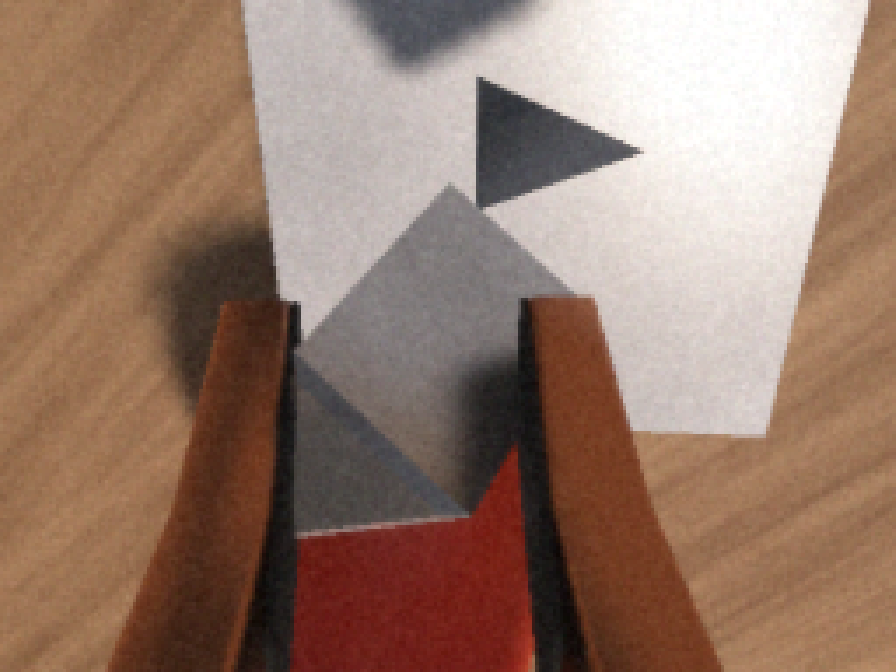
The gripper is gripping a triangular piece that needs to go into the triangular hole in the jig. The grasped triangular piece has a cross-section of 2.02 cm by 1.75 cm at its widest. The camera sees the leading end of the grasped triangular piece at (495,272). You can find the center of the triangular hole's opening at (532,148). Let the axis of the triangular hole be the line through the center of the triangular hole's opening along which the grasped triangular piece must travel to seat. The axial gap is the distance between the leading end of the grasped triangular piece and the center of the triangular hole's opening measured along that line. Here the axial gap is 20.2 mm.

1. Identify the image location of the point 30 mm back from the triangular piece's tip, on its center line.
(376,431)

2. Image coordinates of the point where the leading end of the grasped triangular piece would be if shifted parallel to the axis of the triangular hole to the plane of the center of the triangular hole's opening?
(498,138)

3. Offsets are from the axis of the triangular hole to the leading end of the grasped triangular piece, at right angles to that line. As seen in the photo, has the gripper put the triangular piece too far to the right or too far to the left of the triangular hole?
It has put it too far to the left.

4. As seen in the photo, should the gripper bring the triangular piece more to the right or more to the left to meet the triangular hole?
It should bring it more to the right.

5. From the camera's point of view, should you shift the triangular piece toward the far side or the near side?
The far side

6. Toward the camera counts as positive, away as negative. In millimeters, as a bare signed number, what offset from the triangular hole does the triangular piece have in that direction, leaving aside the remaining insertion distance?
1.6

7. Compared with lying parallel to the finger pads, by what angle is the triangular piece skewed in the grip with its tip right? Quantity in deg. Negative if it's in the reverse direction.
25

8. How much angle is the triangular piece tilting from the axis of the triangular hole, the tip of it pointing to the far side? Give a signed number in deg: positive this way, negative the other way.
21

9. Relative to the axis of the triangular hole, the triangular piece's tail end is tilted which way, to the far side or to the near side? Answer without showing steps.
Near side

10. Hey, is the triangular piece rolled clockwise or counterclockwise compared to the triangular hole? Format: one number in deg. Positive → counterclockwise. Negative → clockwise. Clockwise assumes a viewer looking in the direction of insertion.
-1

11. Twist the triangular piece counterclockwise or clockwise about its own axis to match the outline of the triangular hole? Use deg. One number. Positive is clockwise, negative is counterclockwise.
-1
